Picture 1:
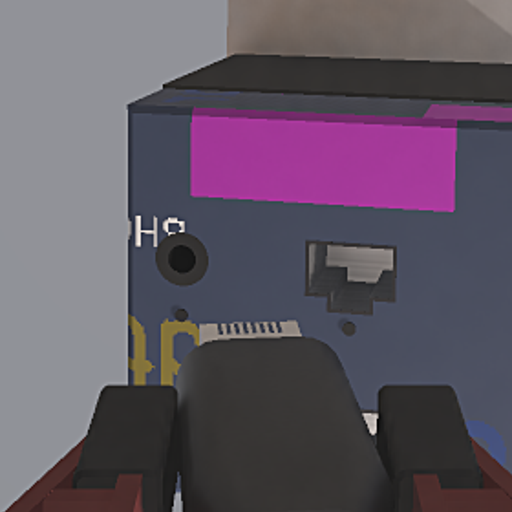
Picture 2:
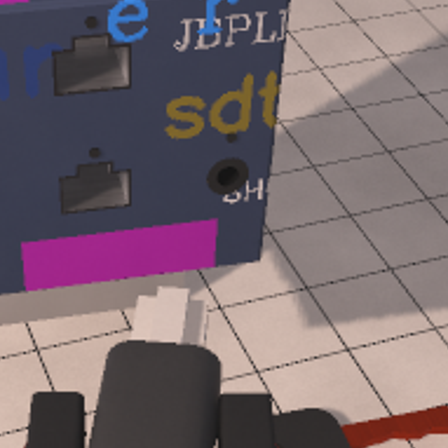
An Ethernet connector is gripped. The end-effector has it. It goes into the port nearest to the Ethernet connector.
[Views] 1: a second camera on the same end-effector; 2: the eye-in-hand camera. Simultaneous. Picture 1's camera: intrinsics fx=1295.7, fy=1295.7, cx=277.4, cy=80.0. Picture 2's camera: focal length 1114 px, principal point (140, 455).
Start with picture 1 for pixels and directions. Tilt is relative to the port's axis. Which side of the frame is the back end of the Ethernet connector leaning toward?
Right
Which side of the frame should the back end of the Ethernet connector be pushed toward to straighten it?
Left
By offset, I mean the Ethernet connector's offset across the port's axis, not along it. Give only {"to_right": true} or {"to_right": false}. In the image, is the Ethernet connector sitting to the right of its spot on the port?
{"to_right": false}
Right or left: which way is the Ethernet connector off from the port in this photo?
It's off to the left.
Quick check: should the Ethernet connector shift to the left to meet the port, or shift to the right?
It should shift to the right.
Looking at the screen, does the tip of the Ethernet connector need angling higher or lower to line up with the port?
Lower
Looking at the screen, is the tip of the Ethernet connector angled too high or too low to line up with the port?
Too high
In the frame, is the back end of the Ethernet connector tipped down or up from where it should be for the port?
down
